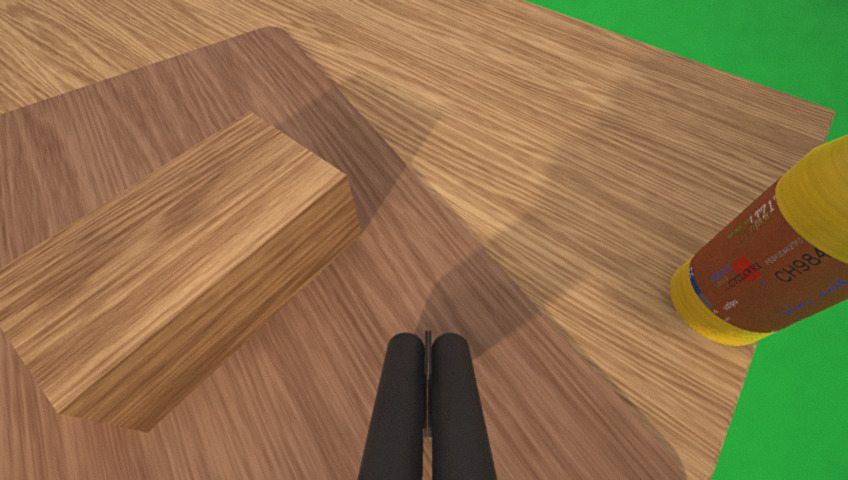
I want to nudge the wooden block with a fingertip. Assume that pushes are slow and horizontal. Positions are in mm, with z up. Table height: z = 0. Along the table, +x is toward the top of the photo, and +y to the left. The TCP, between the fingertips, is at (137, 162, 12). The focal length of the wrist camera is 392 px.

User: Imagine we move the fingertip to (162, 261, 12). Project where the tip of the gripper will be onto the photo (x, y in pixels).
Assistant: (180, 295)

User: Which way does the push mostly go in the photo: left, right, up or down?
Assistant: left

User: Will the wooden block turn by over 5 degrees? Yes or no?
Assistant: Yes

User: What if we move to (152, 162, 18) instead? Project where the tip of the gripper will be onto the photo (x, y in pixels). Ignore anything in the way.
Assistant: (427, 311)

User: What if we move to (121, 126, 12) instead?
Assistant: (533, 403)
